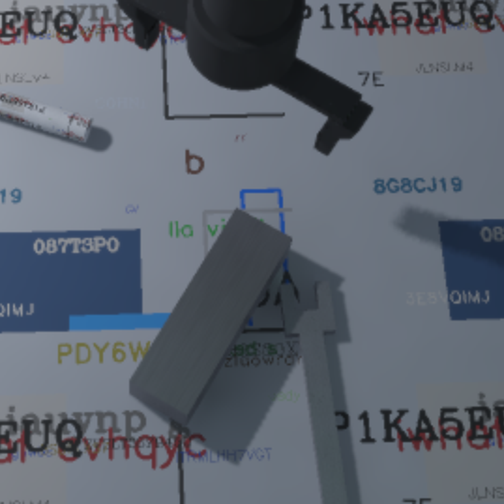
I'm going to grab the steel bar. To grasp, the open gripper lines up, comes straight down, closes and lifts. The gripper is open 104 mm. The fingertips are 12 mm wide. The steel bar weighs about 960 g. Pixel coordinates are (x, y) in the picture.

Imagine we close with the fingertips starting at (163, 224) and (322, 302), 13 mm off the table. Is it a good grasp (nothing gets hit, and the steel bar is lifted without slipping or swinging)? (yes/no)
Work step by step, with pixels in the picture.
Way in: clear.
The fingers overlap it by 14 mm from their tips.
Width at the pads: 37 mm
Once gripped, the pads press on it head-on.
Weight: about 960 g
Center of mass: (211, 315), 38 mm horizontally from the middle of where it's gripped
That's more twist than the pads can resist.
Answer: no
